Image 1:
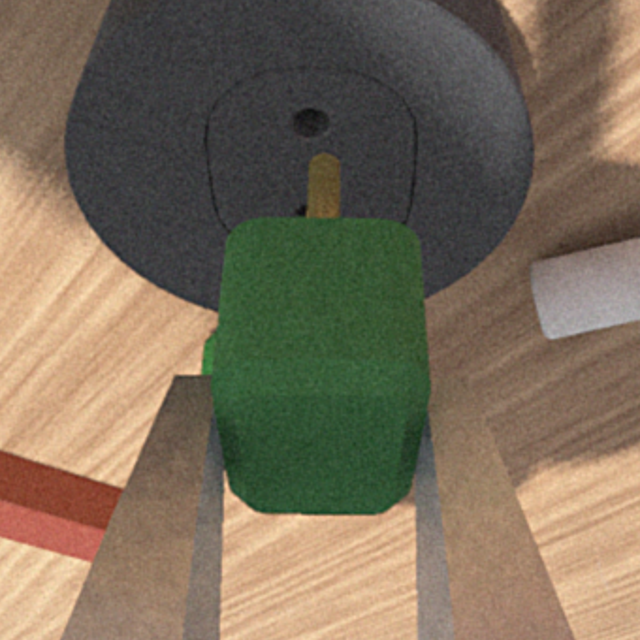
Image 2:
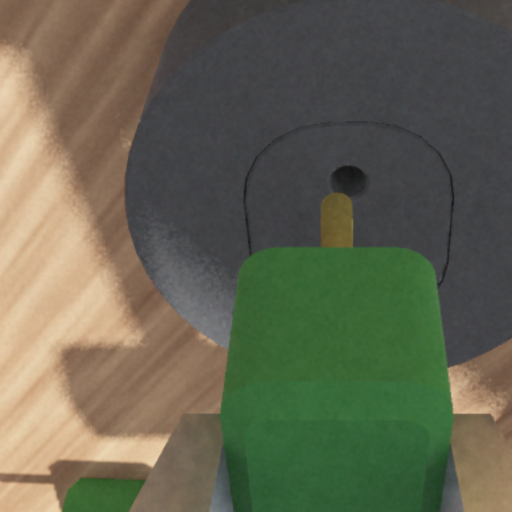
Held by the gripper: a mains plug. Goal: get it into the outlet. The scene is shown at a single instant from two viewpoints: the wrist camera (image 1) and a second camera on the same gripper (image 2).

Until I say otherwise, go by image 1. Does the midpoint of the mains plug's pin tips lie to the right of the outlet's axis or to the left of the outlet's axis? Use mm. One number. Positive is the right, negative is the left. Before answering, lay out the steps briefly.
Tip at (323, 210), outlet at (311, 172)
Gap along the axis ≈ 7.1 mm
Pushed straight in, it lands at (324, 179)
Its miss has a component of 12.6 px to the right
Scale that way ≈ 6.46 px/mm
Offset = 12.6 / 6.46 = 2.0 mm
Answer: 2.0

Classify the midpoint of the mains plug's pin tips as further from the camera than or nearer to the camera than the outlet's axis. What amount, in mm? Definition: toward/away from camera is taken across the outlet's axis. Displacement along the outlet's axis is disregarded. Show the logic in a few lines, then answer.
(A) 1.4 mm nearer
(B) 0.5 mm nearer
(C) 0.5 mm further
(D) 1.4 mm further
Image 1: tip at (323, 210), outlet at (311, 172)
Image 2: tip at (336, 254), outlet at (349, 233)
Let g be the gap along the axis, d the offset away from image 1's camera, and s the offset to the right in image 1
s ≈ 2.0 mm
In image 1 it looks 5.7 mm out along the axis: 0.66 g + 0.75 d - 0.01 s = 5.7
In image 2 it looks 3.2 mm out along the axis: 0.62 g - 0.79 d - 0.03 s = 3.2
Solving: g = 7.1 mm, d = 1.4 mm
Answer: D
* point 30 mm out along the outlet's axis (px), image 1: (307, 322)
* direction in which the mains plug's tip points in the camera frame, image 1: [-0.01, -0.85, 0.53]
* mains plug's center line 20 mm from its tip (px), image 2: (336, 351)
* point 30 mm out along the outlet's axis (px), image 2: (351, 375)
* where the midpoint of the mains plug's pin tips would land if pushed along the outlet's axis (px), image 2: (336, 225)
